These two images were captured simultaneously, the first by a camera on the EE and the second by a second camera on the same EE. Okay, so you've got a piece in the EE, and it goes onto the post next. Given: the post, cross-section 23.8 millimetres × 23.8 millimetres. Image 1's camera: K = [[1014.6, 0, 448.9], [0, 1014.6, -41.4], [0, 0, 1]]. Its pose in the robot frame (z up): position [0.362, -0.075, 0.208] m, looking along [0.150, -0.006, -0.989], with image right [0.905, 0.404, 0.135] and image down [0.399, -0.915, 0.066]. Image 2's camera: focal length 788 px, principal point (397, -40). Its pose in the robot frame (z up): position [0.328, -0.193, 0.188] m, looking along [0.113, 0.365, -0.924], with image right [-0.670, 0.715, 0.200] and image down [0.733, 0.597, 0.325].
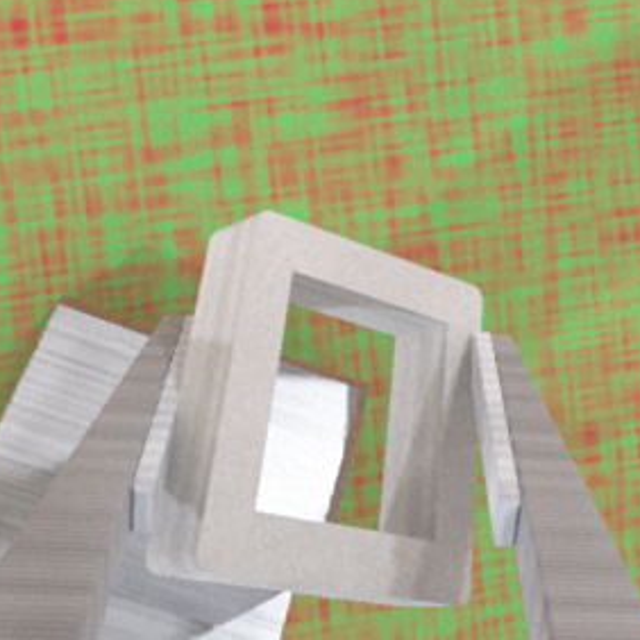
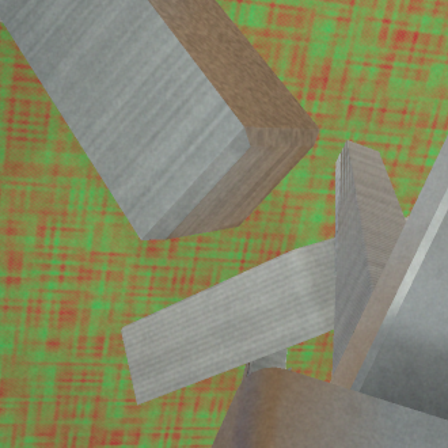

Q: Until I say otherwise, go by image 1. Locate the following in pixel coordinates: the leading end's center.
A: (309, 415)
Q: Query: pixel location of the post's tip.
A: (269, 439)
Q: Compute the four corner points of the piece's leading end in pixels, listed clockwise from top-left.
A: (211, 227), (431, 303), (410, 607), (140, 572)
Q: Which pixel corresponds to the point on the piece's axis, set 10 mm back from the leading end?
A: (361, 405)
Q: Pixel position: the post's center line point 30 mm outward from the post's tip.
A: (338, 371)
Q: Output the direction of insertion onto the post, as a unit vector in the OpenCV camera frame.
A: [-0.38, 0.59, 0.72]
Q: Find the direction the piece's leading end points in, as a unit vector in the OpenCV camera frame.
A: [-0.68, 0.40, 0.62]
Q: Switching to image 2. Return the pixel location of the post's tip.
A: (244, 189)
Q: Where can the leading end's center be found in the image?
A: (287, 265)
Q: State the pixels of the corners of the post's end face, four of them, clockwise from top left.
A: (250, 146), (313, 145), (238, 226), (165, 239)
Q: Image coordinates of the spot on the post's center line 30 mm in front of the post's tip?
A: (360, 349)
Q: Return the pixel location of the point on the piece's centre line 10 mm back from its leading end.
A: (307, 332)
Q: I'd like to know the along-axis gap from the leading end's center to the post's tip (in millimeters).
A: 13.6 mm
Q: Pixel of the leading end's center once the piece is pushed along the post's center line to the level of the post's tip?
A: (237, 196)
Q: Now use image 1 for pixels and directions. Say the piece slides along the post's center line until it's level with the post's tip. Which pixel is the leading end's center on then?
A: (280, 443)
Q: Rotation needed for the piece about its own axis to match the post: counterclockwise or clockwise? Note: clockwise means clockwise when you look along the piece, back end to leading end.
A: clockwise
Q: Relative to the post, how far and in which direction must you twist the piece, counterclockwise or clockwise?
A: Twist it 11° clockwise.
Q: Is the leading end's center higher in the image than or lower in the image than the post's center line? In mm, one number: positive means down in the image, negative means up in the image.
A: 0.3
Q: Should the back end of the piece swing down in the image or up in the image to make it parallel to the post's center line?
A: up
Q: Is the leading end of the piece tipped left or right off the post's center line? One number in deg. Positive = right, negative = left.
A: -21
